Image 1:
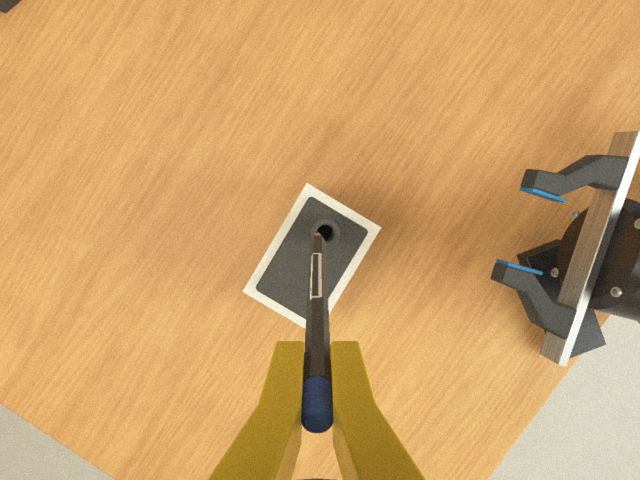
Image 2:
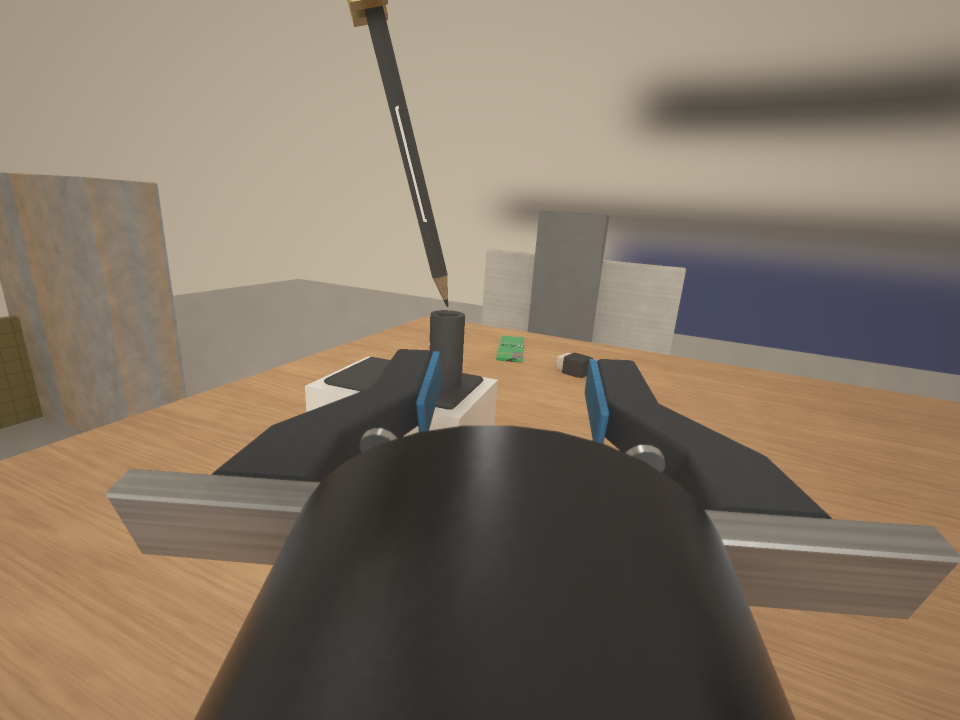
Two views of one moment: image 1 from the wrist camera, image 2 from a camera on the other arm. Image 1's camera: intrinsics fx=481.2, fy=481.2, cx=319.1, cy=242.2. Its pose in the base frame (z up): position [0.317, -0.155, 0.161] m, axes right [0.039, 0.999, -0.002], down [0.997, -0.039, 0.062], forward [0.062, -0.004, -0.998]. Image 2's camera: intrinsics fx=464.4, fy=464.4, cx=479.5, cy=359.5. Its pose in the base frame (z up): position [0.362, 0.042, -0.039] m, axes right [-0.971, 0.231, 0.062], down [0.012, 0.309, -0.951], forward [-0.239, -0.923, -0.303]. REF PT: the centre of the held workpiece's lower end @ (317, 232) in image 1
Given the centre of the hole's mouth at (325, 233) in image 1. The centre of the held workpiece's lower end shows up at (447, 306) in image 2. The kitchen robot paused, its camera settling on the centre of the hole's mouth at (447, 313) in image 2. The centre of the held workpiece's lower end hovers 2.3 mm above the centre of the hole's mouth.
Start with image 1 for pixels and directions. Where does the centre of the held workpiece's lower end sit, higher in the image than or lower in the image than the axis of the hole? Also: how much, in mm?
higher, 0.2 mm
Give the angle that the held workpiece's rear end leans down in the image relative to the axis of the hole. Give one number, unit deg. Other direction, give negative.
16
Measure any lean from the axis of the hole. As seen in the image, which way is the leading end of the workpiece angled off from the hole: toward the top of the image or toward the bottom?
top
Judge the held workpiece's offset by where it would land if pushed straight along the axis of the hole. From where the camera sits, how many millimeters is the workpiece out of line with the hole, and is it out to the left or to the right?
3.7 mm, to the left
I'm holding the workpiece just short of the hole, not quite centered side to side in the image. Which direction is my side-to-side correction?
Rightward.
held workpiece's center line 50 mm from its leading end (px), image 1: (317, 272)
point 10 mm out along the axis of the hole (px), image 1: (325, 234)
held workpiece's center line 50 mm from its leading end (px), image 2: (417, 187)
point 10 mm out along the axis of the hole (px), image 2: (448, 290)
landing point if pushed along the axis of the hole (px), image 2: (447, 311)
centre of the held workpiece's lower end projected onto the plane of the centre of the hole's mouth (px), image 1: (317, 232)
